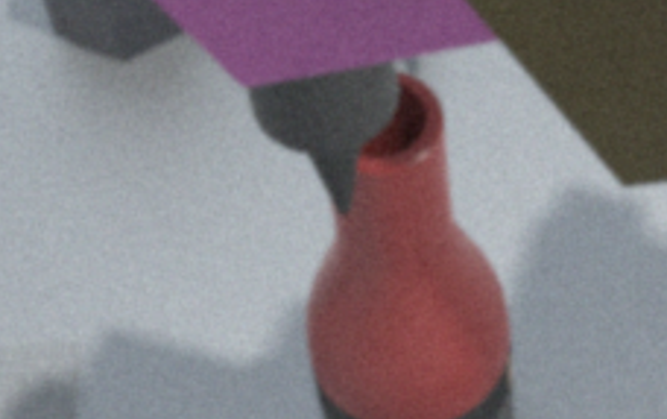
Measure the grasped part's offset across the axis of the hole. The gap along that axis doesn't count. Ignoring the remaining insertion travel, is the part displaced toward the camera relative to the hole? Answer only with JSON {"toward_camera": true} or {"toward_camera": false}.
{"toward_camera": true}
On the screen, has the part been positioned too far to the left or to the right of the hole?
It has been positioned too far to the left.
